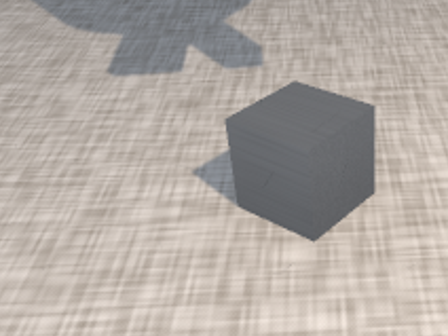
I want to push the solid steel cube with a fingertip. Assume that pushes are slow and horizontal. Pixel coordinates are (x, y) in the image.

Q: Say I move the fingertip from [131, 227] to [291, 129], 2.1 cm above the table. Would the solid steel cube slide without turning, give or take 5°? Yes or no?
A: No
